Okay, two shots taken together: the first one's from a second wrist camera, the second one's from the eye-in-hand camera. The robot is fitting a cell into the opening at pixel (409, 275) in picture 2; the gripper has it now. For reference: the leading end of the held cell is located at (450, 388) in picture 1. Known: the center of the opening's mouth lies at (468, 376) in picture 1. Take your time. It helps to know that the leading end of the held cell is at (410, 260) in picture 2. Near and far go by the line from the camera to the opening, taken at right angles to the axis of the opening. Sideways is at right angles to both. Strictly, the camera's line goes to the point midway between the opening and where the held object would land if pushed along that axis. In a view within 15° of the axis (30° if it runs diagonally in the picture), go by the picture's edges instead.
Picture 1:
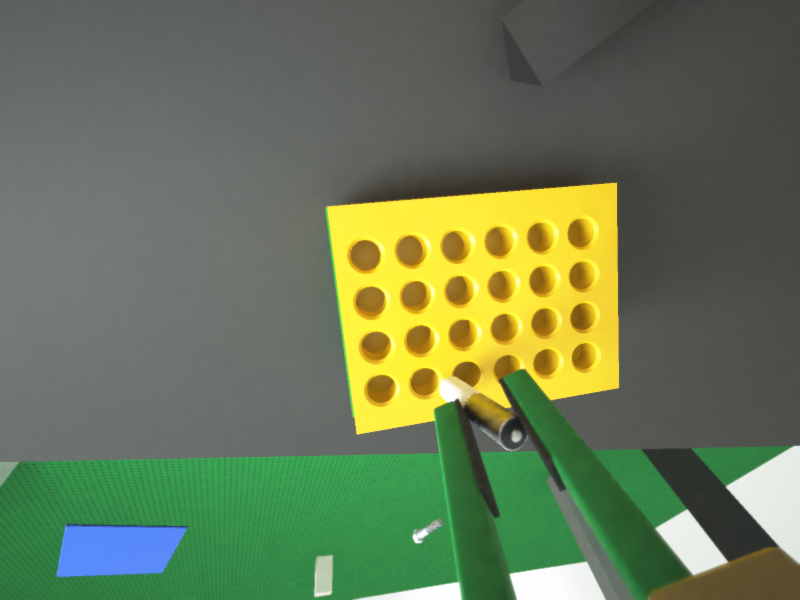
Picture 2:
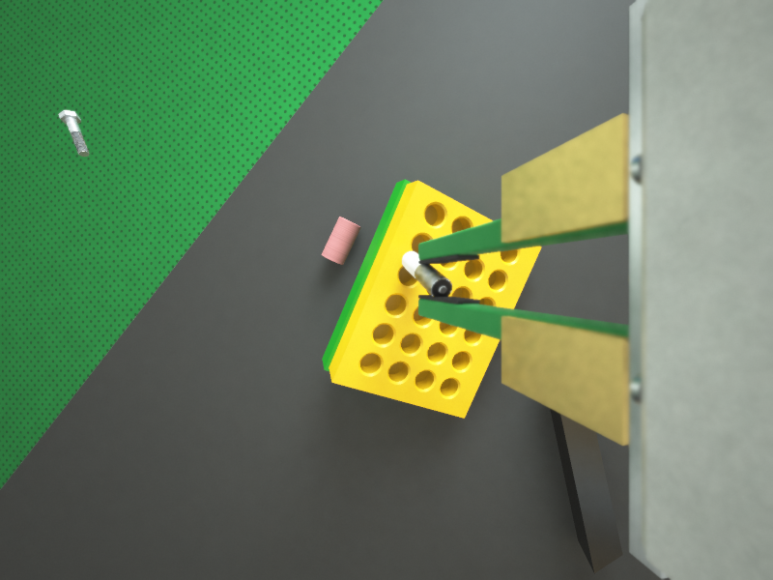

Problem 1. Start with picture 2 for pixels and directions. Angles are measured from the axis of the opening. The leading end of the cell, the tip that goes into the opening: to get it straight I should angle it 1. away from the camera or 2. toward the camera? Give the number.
1
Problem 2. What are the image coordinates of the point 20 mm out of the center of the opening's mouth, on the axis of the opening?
(422, 281)
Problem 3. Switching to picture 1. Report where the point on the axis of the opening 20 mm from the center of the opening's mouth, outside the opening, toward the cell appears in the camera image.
(485, 396)
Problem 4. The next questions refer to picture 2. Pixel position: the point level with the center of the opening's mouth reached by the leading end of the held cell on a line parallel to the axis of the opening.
(409, 260)
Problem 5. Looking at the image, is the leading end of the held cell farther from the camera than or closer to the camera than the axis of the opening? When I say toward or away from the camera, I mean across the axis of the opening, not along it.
Closer
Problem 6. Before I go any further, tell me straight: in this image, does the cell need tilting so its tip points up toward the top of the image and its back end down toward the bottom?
No
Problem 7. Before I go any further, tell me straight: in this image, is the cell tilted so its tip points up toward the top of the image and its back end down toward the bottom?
Yes
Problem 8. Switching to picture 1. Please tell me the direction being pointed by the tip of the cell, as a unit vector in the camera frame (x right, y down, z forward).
[-0.31, -0.03, 0.95]
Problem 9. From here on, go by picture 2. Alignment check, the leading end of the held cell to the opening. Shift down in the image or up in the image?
Down
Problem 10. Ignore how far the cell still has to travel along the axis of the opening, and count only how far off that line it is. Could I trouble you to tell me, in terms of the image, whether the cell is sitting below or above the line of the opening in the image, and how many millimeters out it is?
Above, 8.5 mm
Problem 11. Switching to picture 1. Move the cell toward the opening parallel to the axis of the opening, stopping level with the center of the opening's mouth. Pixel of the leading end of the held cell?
(450, 387)
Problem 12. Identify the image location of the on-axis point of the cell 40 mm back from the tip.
(506, 428)
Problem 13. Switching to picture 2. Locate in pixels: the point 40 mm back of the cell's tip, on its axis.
(438, 285)
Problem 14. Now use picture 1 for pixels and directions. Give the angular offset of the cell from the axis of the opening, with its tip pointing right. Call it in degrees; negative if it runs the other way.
-9.4
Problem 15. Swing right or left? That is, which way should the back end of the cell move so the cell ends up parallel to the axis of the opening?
Left
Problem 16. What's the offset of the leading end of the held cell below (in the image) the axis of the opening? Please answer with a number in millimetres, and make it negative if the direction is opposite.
4.5
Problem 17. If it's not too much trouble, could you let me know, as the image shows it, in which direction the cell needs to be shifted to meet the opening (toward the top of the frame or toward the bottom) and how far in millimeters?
Toward the top of the frame, 4.5 mm
